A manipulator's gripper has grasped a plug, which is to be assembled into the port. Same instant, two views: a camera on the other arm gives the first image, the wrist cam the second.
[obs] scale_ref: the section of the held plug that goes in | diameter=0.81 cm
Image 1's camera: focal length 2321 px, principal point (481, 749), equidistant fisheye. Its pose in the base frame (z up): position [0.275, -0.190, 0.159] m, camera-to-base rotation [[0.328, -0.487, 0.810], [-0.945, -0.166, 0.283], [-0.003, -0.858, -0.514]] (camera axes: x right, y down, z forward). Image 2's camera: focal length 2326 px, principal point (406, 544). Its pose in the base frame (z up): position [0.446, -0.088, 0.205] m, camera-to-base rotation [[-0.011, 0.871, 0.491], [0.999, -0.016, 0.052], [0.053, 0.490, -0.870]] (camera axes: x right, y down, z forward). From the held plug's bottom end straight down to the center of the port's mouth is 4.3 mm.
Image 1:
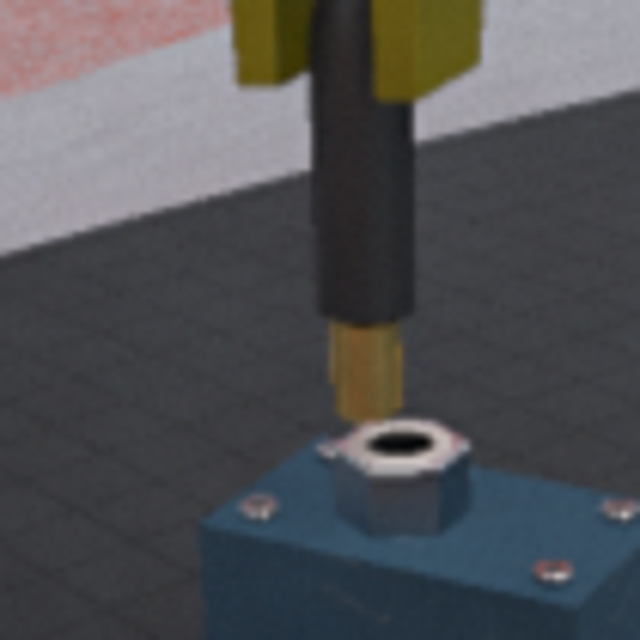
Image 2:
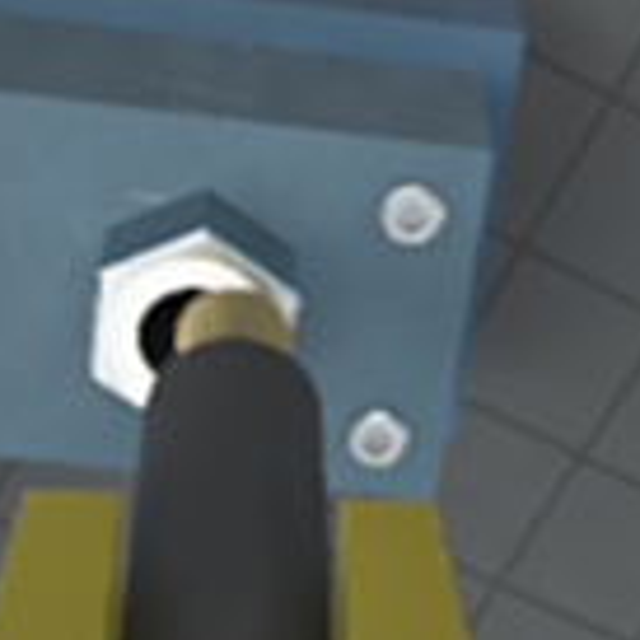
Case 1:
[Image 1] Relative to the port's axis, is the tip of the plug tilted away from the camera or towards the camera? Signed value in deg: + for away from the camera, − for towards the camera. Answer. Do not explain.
0
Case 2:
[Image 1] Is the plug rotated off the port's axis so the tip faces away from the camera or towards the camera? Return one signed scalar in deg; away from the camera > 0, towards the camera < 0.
0
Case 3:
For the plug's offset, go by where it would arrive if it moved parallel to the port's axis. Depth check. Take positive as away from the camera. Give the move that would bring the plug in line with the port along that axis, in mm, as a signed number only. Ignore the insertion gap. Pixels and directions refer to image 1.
+1.0
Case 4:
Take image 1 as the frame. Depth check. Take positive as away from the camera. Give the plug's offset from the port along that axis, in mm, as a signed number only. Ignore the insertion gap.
-1.0
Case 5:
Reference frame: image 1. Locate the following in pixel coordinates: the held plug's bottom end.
(368, 415)
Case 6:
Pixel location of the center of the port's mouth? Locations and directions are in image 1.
(401, 443)
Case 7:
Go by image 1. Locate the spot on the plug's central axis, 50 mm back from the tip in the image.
(359, 10)
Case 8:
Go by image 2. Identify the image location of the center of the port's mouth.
(192, 338)
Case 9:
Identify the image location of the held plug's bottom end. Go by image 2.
(235, 331)
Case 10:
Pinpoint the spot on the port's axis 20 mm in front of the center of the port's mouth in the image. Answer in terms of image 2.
(184, 462)
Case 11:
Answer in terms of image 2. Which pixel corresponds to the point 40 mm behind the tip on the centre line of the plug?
(227, 621)
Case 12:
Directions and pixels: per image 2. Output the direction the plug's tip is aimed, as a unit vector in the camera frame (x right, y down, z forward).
[-0.05, -0.49, 0.87]
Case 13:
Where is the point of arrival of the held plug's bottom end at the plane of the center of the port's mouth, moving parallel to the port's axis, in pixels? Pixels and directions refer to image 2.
(236, 307)
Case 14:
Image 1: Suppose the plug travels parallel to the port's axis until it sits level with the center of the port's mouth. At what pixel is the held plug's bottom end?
(369, 448)
